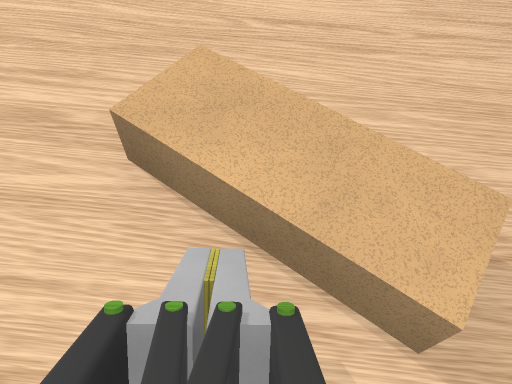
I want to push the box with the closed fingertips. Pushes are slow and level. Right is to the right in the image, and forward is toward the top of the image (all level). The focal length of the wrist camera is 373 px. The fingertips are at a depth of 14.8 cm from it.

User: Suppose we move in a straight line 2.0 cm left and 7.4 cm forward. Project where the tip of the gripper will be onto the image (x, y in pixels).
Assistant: (184, 137)

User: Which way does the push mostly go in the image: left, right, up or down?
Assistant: up

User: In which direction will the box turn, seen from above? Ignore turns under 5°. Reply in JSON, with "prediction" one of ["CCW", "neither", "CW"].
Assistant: {"prediction": "CW"}
